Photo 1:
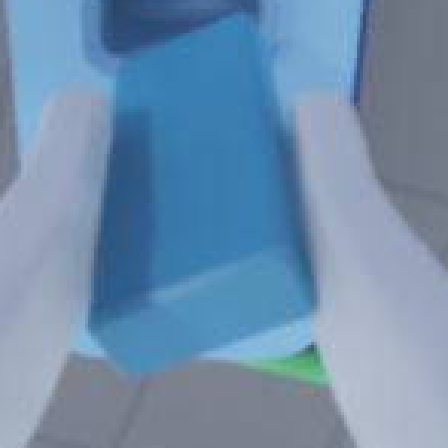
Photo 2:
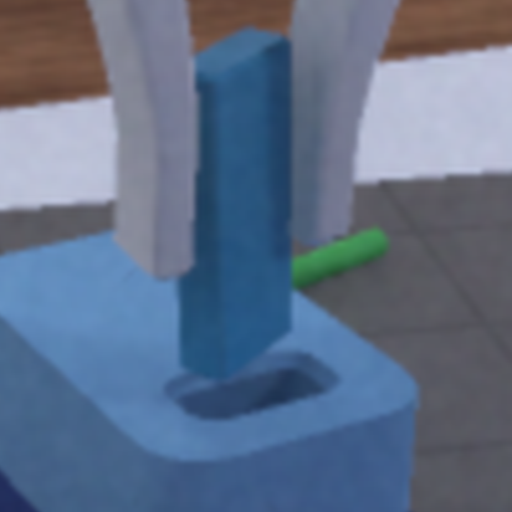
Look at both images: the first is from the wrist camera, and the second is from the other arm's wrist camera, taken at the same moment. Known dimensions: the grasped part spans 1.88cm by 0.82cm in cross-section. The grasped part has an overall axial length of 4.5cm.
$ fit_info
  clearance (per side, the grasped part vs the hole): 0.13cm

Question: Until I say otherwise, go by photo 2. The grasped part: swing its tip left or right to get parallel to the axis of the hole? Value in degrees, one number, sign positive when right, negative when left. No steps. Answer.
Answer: -2
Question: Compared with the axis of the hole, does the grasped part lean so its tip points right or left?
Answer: right
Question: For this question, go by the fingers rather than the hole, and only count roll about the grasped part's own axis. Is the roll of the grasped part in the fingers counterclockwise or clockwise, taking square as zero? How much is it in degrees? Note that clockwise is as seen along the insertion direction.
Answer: 26° counterclockwise
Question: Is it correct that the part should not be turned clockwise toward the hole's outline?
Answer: No
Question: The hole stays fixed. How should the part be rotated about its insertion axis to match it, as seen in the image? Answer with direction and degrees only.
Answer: clockwise 26 degrees
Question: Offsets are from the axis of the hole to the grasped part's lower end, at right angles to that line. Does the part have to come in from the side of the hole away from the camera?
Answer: Yes
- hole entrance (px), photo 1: (180, 30)
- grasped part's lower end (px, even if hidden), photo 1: (192, 61)
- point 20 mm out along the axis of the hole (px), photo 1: (175, 111)
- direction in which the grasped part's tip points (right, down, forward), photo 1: [-0.02, -0.48, 0.88]
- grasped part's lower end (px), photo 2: (236, 352)
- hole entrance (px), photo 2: (252, 384)
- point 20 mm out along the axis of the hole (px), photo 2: (255, 258)
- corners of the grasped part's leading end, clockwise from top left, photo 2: (183, 370), (249, 323), (288, 334), (222, 382)
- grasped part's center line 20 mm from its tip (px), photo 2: (234, 224)
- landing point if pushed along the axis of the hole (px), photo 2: (235, 381)
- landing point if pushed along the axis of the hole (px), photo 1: (192, 44)
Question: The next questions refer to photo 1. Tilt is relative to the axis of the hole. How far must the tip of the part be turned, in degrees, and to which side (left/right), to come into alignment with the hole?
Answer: 2 degrees, right
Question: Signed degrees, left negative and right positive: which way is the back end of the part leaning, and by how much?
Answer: +2°
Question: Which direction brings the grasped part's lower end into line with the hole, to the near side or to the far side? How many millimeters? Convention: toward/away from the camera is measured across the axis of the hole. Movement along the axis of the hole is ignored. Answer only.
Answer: 1.9 mm to the near side
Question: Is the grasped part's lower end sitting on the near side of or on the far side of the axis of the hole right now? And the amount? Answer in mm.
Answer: 1.9 mm to the far side
